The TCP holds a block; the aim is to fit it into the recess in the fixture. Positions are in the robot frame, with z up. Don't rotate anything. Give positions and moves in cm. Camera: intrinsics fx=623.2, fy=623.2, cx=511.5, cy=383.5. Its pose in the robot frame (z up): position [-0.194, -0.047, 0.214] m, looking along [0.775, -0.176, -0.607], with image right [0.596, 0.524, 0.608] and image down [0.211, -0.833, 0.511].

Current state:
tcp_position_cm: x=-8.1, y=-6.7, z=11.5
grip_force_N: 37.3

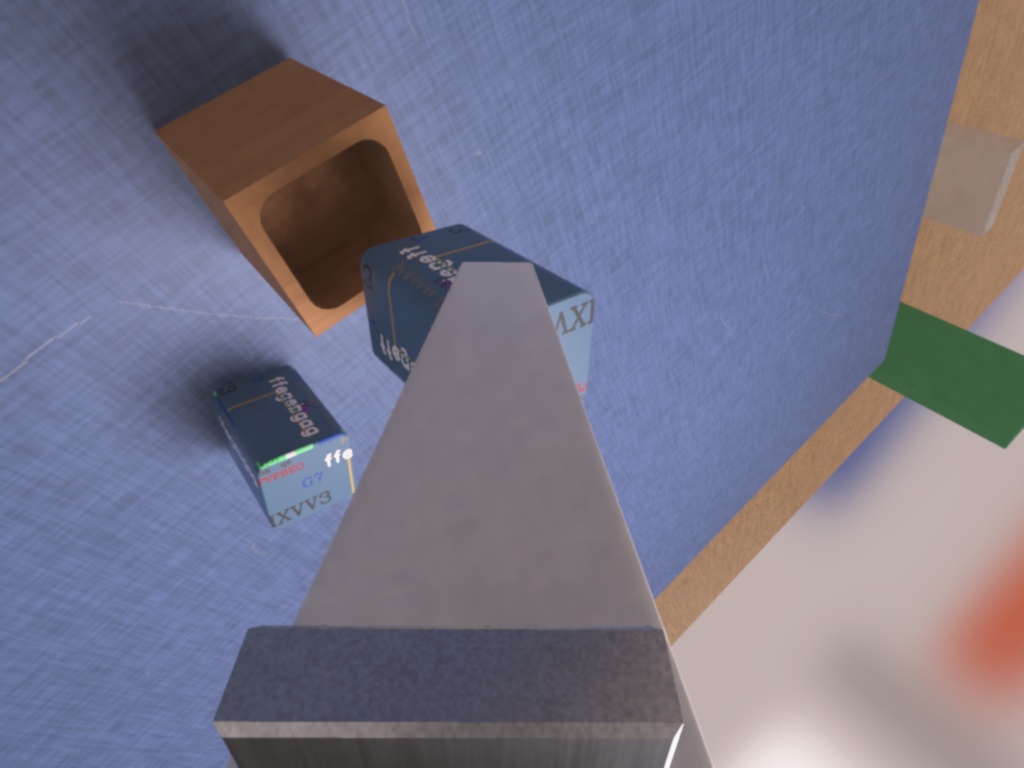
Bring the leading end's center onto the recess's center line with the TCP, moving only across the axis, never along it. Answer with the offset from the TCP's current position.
x=-1.7, y=0.4, z=0.0
